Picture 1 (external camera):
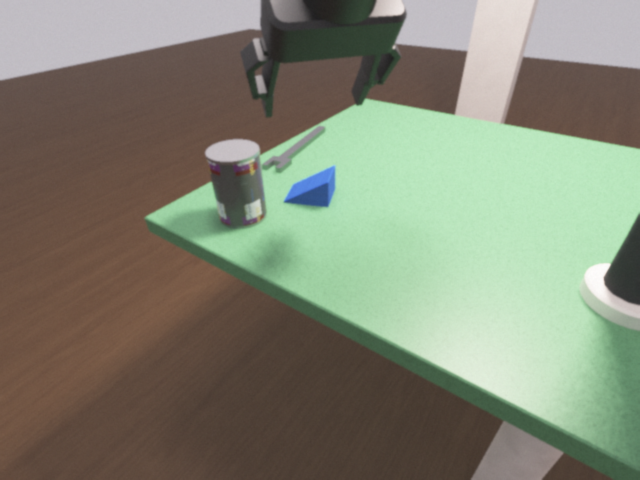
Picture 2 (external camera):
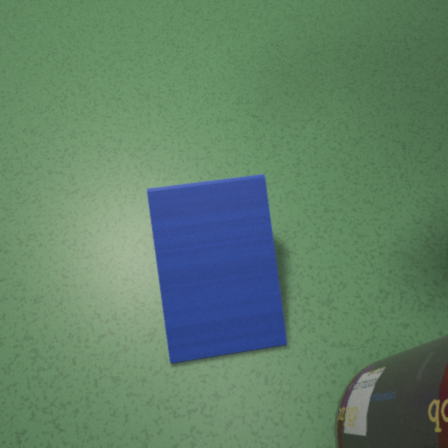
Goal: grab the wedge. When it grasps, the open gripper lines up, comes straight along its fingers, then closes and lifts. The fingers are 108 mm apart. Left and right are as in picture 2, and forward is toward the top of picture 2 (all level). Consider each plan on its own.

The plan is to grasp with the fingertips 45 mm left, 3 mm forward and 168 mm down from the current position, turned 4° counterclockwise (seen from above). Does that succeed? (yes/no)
no

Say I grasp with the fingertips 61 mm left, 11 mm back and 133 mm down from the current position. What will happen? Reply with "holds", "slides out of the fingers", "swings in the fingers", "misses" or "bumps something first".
slides out of the fingers

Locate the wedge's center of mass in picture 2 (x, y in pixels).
(215, 254)

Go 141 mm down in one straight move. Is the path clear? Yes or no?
Yes
